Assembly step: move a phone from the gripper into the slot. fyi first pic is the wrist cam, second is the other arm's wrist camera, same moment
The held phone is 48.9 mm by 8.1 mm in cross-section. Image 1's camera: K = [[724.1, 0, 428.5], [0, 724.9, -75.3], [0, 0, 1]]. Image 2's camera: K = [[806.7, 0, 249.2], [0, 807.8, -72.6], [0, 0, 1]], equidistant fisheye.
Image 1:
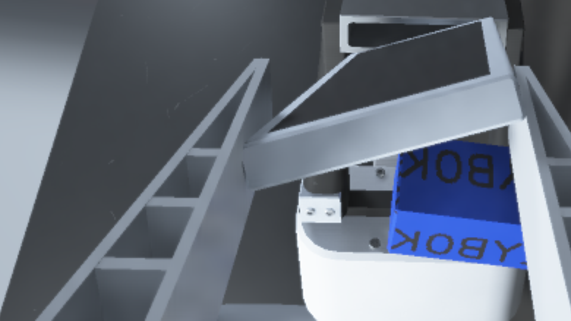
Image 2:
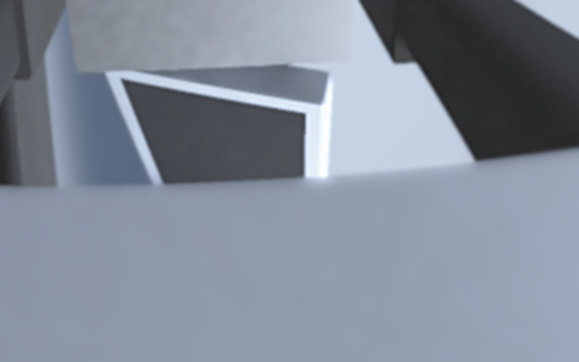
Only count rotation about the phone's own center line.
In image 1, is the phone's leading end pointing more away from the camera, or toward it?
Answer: away
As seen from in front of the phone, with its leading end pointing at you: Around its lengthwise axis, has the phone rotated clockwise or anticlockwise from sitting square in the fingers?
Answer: clockwise
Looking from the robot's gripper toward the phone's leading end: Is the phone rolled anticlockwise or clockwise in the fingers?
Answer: anticlockwise
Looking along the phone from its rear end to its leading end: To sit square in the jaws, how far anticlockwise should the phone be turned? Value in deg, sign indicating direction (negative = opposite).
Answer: -17.0
